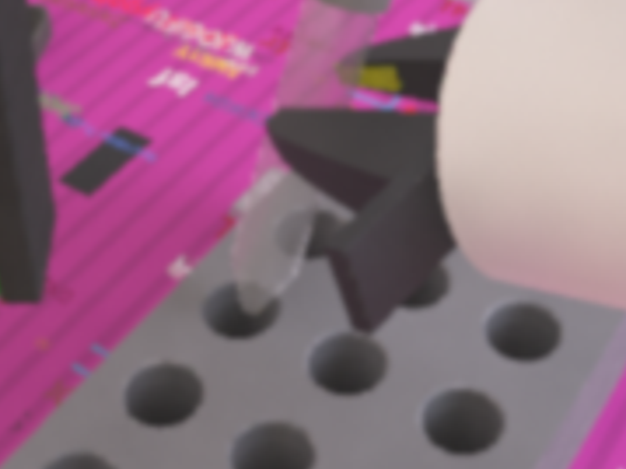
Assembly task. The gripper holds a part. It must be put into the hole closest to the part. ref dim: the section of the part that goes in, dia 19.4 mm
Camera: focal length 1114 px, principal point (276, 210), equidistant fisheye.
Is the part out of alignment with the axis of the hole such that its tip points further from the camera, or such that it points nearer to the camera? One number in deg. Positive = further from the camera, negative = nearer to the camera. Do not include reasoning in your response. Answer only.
-11
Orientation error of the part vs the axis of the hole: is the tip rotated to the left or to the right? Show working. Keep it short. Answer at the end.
Tip at (250, 308)
50 mm back along its center line: (293, 166)
If it were straight, that would be at (239, 185)
The difference has a component of 56.8 px to the right
At about 3.74 px/mm, that's 56.8 / 3.74 = 15.2 mm
Its back end leans asin(15.2 / 50) = 18° that way, so its tip points to the left
Answer: Left
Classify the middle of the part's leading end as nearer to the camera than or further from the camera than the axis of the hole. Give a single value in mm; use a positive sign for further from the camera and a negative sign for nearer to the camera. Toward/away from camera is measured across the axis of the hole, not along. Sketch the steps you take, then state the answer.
Tip at (250, 308), hole at (240, 308)
Gap along the axis ≈ 2.9 mm
Pushed straight in, it lands at (250, 315)
Its miss has a component of 8.0 px nearer to the camera
Scale that way ≈ 2.55 px/mm
Offset = 8.0 / 2.55 = 3.1 mm
Answer: -3.1
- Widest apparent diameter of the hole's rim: 76 px
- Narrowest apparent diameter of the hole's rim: 58 px
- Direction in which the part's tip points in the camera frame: [-0.25, 0.82, 0.52]
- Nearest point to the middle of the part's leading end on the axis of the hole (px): (239, 301)
